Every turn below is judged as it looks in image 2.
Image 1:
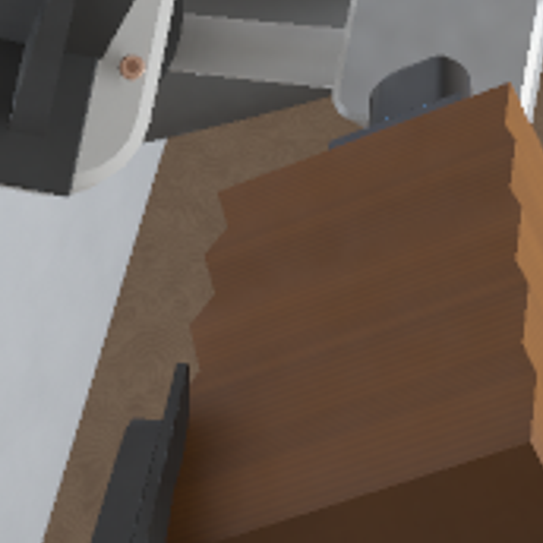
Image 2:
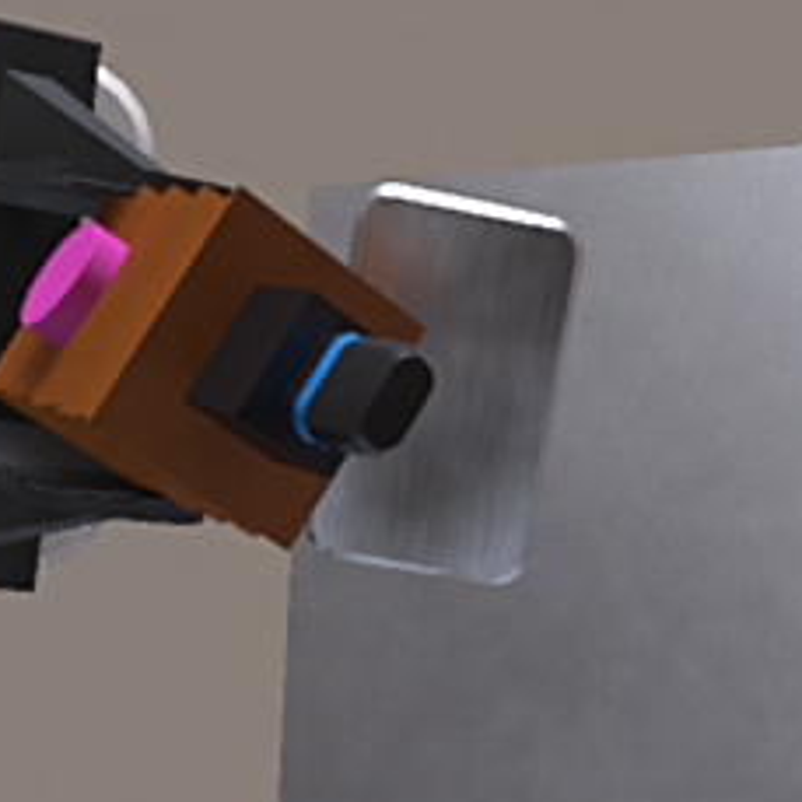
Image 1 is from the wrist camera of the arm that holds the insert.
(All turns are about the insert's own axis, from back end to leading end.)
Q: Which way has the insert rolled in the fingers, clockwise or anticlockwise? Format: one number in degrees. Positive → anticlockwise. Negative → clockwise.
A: -25.4
